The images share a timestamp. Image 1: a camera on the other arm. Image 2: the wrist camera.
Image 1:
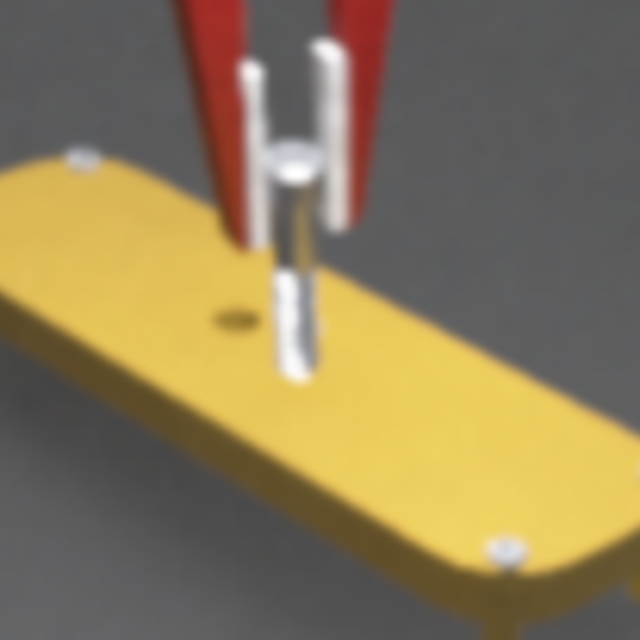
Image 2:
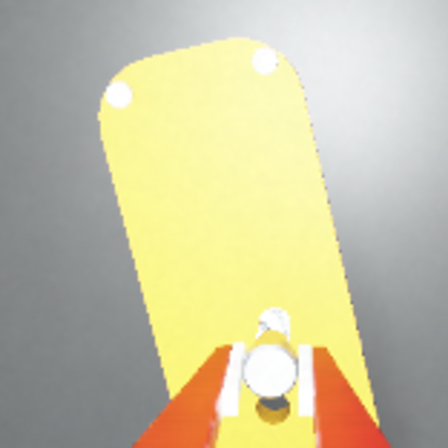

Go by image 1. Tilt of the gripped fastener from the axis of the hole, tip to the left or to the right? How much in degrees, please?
Right, 2°
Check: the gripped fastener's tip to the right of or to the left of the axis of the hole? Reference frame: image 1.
Right
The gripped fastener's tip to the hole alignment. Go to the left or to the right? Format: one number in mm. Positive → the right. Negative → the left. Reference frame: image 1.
-8.2
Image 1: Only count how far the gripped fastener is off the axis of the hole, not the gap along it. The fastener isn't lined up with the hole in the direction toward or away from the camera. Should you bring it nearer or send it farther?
Farther
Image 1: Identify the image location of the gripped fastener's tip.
[297, 366]
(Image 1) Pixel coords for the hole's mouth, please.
[237, 320]
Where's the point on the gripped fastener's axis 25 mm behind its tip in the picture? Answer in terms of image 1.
[292, 188]
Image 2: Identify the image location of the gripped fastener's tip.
[274, 322]
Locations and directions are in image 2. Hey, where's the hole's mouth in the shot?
[273, 408]
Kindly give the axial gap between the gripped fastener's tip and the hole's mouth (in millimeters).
1.9 mm
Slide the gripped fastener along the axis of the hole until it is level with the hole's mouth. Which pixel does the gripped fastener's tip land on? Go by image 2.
[275, 319]
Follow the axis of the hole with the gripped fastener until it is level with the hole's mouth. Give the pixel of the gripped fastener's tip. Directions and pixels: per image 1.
[297, 379]
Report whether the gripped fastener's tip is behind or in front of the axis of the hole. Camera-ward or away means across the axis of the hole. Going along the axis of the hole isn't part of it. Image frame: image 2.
In front
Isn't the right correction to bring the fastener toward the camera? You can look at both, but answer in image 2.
No
